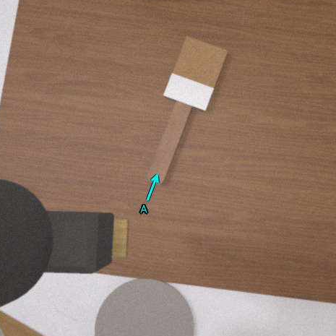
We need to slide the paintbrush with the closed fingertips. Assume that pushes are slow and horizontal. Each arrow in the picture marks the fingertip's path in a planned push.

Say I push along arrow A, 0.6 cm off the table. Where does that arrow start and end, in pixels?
From (147, 199) to (156, 175)

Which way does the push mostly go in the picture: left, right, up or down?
up

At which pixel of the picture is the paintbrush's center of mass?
(186, 99)

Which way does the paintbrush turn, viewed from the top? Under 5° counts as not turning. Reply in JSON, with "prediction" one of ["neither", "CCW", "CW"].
{"prediction": "neither"}
